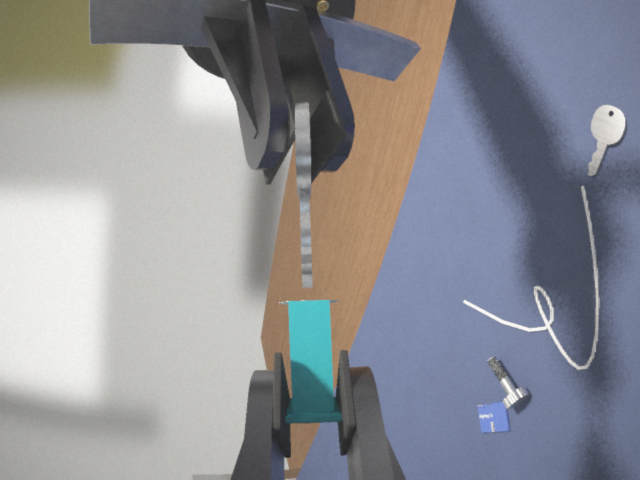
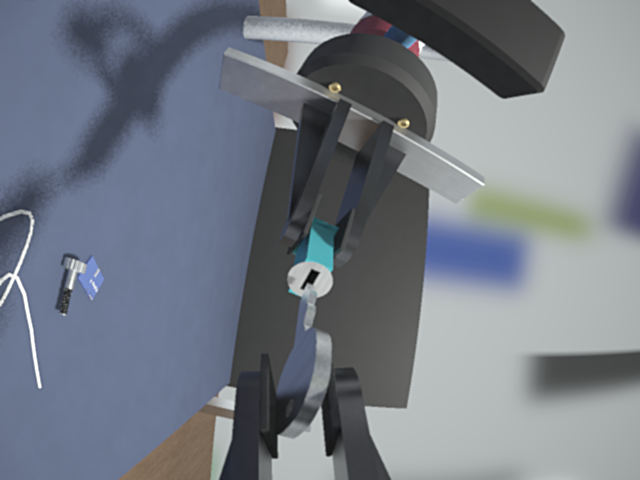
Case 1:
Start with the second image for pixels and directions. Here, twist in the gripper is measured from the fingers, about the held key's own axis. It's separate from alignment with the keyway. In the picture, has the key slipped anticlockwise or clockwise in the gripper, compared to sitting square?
clockwise

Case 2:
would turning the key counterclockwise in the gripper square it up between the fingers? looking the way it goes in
yes

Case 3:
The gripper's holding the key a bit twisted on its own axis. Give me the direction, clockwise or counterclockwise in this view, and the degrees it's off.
Clockwise, 24°
